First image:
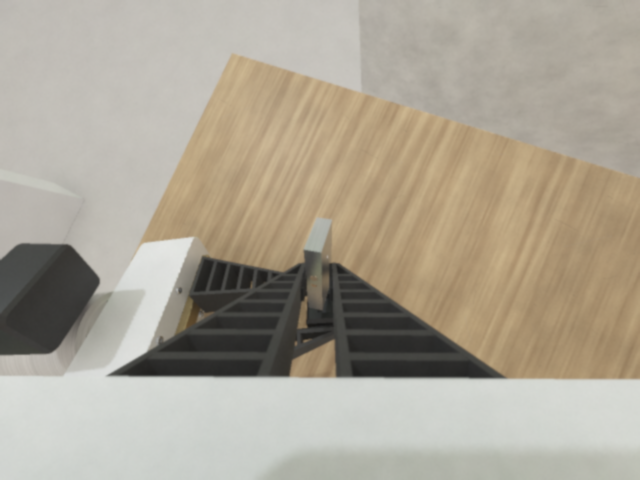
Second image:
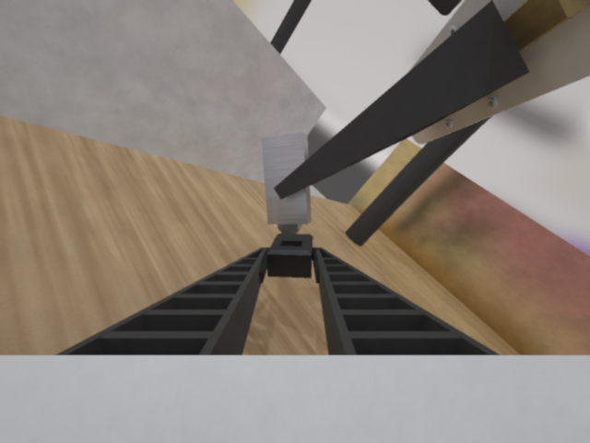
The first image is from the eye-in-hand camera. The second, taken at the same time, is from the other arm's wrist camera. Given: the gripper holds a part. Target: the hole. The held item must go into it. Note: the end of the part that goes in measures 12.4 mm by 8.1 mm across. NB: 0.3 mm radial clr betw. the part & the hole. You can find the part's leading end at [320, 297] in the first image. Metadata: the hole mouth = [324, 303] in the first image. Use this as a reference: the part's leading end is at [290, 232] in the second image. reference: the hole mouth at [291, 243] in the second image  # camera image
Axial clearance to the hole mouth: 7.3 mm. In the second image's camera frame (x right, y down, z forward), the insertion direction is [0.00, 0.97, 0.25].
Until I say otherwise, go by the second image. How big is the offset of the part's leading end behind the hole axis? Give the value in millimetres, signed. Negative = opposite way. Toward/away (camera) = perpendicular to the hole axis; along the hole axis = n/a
-1.3
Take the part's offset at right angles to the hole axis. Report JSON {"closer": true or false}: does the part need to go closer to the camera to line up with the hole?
{"closer": false}
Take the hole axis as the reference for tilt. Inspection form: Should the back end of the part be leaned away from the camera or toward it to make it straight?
The back end should be leaned 8° toward the camera.
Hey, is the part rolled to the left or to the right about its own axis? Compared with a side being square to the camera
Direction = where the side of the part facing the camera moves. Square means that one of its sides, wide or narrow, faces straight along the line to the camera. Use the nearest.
Left
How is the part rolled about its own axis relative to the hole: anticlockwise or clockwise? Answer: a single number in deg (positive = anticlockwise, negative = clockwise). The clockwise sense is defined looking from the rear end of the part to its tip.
-13
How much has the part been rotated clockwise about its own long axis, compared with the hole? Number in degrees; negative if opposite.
+13
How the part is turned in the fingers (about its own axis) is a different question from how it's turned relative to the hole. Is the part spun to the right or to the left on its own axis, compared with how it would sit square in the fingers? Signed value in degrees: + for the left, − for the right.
+13
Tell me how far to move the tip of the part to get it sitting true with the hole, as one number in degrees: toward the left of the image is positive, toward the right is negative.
3°
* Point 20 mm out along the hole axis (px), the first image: [319, 286]
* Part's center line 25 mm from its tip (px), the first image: [319, 272]
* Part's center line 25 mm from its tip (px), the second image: [287, 189]
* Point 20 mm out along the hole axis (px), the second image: [290, 210]
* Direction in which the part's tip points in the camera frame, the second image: [0.06, 0.99, 0.13]
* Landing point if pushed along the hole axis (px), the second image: [290, 244]
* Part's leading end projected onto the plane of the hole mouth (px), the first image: [322, 302]
